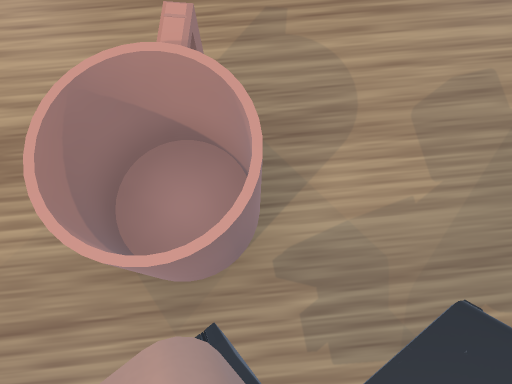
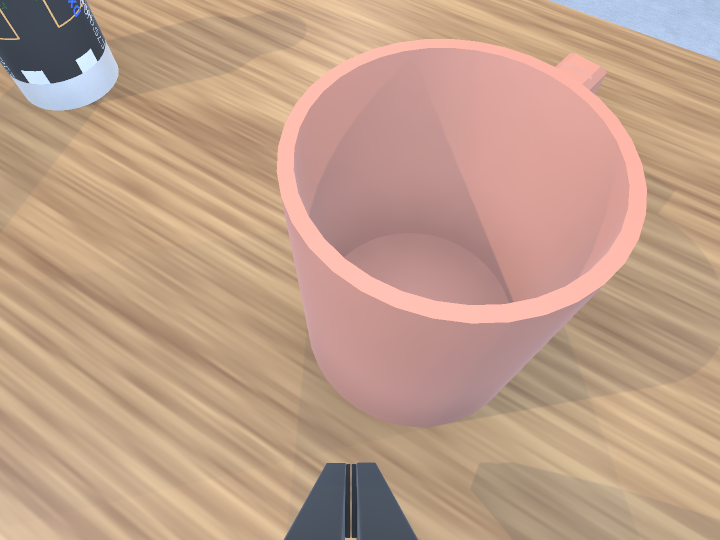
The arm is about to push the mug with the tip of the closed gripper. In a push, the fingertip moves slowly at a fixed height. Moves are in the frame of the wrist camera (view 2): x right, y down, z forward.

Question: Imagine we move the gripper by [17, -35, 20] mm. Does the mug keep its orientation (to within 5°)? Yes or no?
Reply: Yes

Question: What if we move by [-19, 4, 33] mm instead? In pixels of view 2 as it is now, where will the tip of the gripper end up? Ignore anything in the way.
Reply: [287, 445]

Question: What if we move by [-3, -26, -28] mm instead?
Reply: [331, 392]
